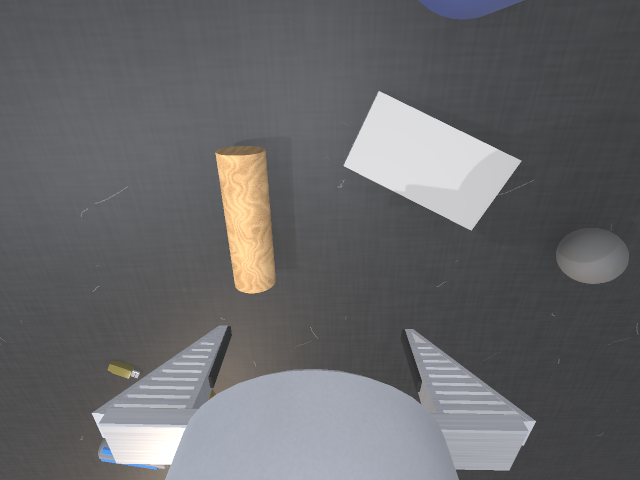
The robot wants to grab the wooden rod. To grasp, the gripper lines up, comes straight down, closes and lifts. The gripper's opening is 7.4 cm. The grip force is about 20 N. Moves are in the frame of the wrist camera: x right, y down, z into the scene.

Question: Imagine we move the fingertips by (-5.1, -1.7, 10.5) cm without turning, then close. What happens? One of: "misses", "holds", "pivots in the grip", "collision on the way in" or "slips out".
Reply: holds

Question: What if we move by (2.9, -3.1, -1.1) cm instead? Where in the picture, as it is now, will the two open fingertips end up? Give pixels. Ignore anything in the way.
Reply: (295, 261) and (478, 265)

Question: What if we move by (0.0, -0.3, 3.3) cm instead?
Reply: (248, 307) and (385, 309)

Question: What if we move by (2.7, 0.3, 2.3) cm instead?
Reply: (296, 322) and (442, 325)

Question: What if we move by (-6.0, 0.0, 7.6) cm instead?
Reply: (174, 298) and (284, 300)

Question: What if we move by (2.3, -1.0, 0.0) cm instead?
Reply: (285, 307) and (454, 310)

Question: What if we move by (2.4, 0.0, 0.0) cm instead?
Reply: (285, 330) and (455, 333)

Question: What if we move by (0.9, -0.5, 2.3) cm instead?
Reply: (261, 306) and (407, 309)

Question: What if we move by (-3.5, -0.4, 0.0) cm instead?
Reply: (150, 322) and (320, 325)
